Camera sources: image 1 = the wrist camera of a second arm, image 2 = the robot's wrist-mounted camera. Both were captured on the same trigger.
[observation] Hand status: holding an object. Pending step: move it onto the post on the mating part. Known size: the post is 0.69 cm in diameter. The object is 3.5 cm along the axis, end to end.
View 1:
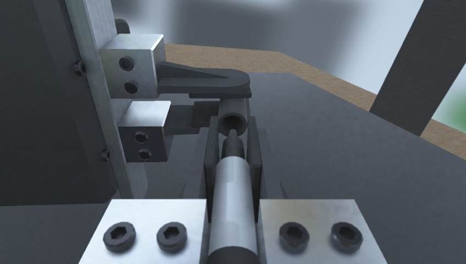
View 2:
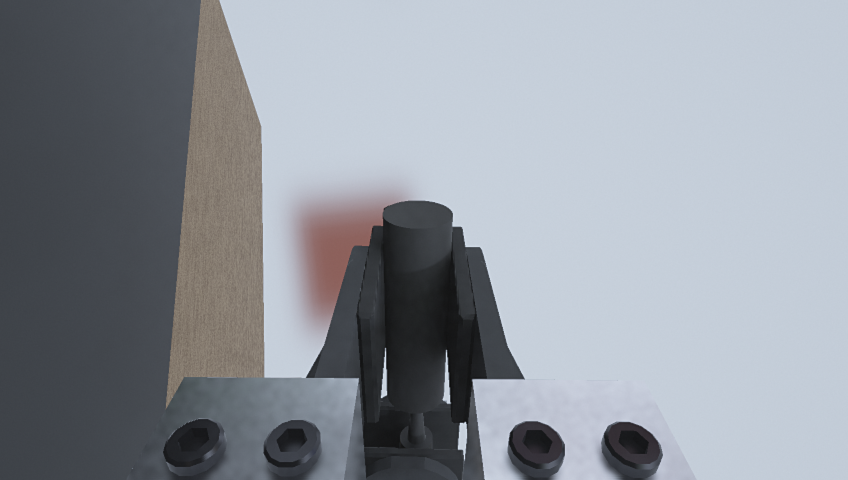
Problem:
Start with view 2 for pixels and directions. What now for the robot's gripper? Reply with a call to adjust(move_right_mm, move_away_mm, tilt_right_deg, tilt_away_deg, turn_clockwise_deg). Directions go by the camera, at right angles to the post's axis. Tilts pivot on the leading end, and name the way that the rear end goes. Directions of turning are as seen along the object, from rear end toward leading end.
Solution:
adjust(0.3, 0.3, 0, 0, 0)
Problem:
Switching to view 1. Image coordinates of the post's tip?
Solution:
[233, 131]
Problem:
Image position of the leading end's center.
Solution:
[232, 125]
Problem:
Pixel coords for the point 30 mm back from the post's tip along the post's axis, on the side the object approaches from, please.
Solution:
[233, 93]
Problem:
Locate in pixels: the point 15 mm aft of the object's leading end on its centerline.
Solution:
[232, 105]
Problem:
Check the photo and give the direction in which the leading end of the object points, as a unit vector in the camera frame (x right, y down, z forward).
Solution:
[-0.01, 0.54, -0.84]
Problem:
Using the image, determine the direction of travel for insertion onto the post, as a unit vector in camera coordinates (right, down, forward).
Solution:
[0.00, 0.54, -0.84]
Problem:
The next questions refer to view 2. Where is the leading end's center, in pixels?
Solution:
[415, 392]
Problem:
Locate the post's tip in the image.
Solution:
[416, 409]
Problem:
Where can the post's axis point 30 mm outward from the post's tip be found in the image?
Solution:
[419, 267]
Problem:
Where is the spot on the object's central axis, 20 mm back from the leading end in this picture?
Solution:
[416, 298]
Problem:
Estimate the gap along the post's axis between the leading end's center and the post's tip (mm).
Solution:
4.4
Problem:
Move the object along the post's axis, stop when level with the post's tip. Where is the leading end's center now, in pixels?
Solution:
[415, 410]
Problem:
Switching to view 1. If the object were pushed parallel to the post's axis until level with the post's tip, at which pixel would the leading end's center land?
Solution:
[232, 132]
